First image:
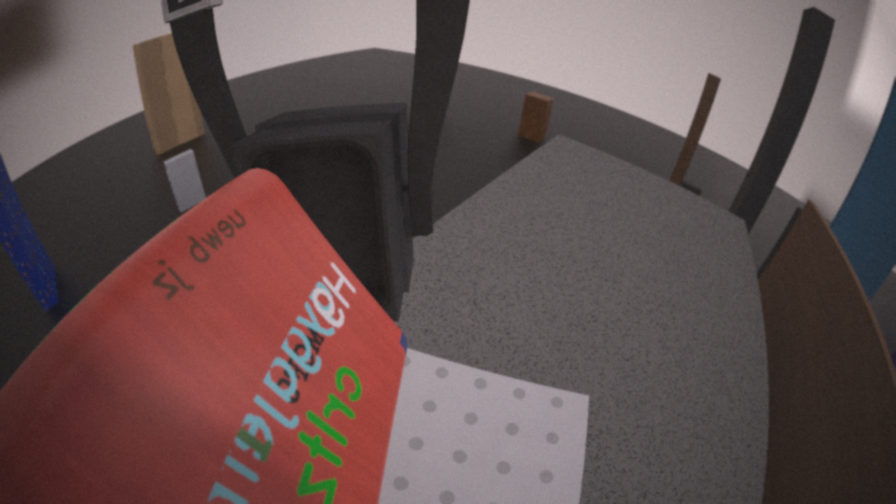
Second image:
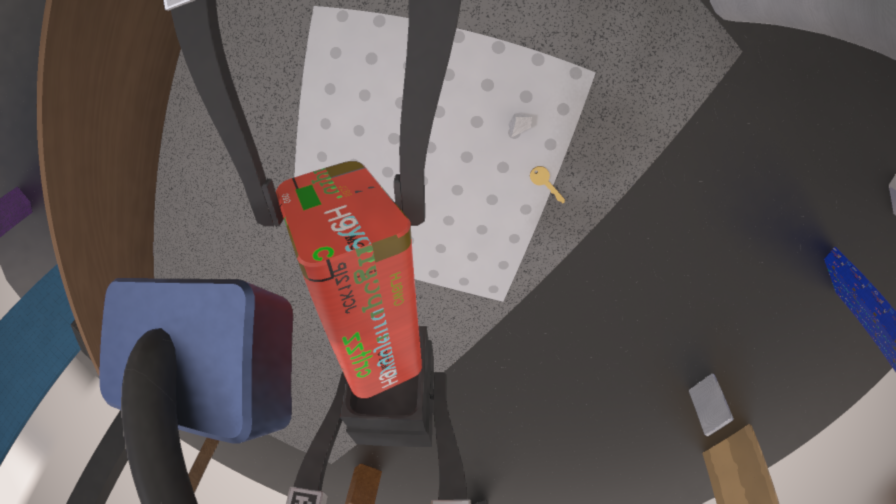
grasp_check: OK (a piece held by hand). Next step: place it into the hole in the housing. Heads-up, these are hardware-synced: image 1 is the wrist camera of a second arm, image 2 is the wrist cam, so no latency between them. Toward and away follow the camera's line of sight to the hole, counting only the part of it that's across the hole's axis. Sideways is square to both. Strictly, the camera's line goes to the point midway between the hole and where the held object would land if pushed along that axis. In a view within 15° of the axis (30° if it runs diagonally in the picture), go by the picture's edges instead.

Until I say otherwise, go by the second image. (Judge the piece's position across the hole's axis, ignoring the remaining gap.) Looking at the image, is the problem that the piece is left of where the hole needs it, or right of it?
It's left of it.

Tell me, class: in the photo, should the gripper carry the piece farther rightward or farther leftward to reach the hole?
It should carry it farther rightward.

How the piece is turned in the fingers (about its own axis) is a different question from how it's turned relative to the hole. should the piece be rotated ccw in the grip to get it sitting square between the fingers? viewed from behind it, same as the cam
no

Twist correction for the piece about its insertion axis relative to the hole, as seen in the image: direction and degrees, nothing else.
clockwise 31°

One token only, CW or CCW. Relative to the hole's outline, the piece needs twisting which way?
CW

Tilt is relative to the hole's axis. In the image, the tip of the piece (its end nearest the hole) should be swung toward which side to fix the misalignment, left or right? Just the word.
right

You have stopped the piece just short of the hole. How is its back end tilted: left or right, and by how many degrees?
Right, 2°

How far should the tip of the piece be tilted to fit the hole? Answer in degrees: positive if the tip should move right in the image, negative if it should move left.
+2°

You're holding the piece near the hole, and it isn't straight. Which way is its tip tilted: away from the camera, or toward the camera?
away

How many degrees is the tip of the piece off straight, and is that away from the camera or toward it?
2°, away from the camera

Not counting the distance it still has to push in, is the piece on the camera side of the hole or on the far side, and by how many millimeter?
On the camera side, 0.7 mm.

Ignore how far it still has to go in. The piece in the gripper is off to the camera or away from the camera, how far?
To the camera, 0.7 mm.
